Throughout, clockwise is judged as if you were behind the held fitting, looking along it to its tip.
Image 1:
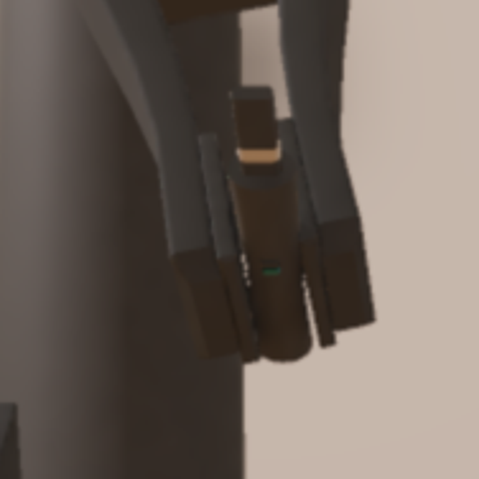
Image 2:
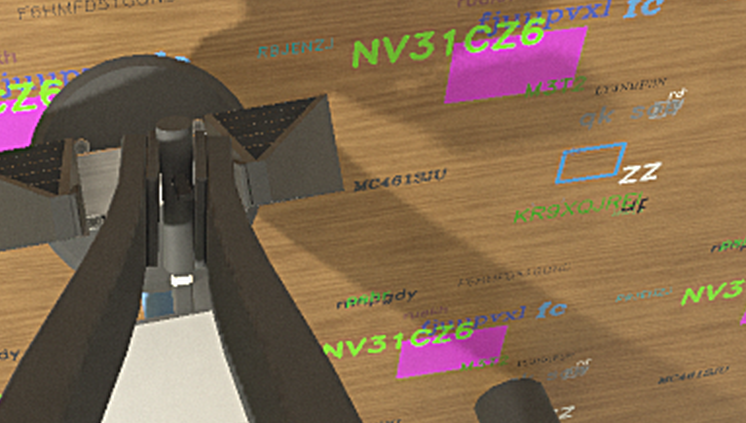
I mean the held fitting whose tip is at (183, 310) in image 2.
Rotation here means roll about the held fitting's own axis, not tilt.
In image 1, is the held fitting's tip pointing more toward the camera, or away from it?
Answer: Toward
